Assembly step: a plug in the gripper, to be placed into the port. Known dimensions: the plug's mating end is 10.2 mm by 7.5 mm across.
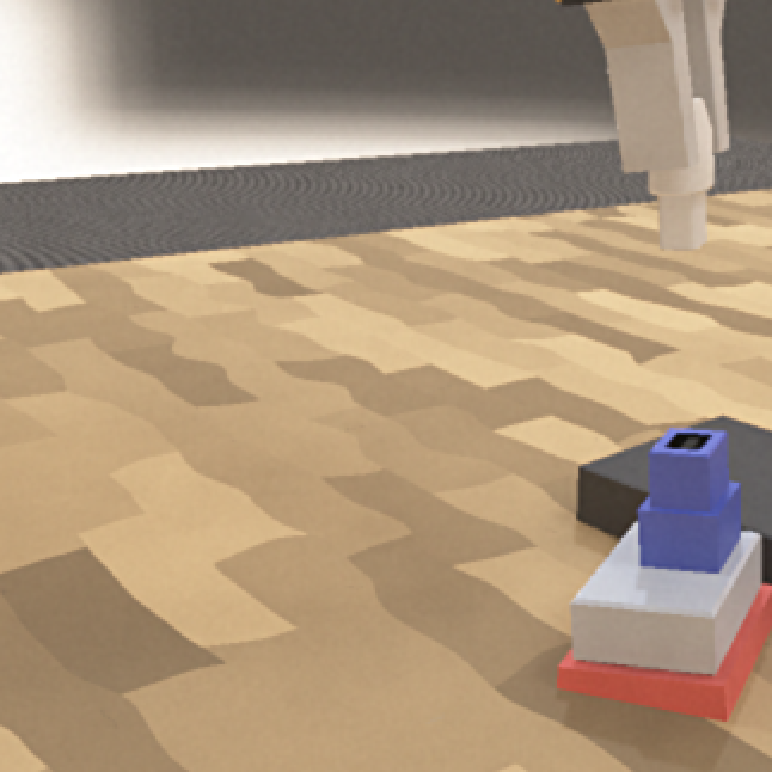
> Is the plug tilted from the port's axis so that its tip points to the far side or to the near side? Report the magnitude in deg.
0 degrees

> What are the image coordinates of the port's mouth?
(688, 441)

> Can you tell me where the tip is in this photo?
(683, 245)

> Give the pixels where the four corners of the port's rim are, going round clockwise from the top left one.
(677, 431), (713, 434), (700, 450), (662, 448)

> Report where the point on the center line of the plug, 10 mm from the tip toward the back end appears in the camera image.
(682, 194)

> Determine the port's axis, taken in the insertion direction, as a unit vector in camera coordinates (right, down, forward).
[0.03, 0.97, 0.24]

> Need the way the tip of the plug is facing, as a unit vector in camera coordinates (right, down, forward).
[0.03, 0.97, 0.23]

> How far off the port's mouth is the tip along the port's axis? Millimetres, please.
40 mm

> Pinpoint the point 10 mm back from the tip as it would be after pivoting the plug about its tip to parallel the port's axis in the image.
(682, 194)

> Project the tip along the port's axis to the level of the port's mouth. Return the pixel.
(688, 441)
